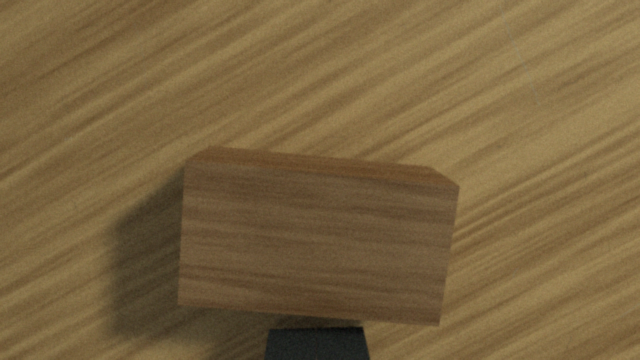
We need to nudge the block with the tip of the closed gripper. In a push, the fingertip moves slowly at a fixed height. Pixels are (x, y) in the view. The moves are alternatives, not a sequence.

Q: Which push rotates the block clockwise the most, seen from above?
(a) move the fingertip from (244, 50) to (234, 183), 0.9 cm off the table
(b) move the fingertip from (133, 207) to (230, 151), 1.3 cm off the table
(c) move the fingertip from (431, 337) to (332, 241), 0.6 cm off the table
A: (b)
